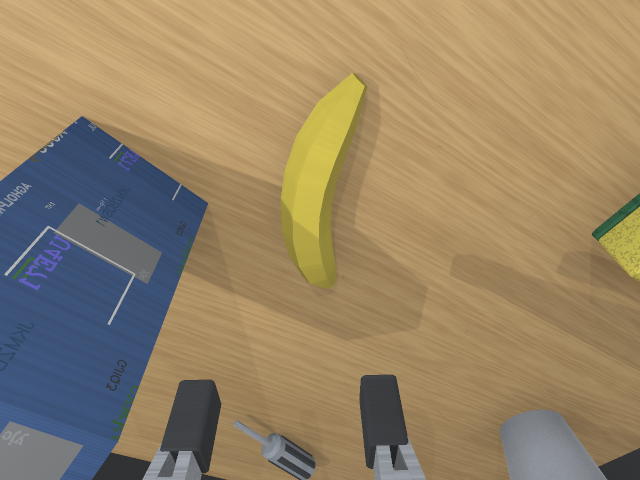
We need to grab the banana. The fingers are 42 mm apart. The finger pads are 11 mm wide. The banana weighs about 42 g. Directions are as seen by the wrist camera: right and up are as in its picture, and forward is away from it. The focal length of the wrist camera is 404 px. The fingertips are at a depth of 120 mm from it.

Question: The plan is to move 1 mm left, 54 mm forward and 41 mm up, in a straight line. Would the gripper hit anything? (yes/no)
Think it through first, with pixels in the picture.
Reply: Path of the gripper's tip: (289, 390) to (295, 249)
Height above the table: 120 mm to 53 mm
Nothing is in the way.
Answer: no

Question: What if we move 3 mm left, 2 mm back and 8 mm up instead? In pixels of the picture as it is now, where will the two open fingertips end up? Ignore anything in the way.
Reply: (207, 367) and (350, 363)

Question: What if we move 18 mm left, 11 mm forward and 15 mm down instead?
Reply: (171, 424) and (301, 420)

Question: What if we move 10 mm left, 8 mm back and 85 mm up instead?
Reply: (175, 96) and (326, 92)

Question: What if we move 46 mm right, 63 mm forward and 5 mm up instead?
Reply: (354, 329) and (446, 326)
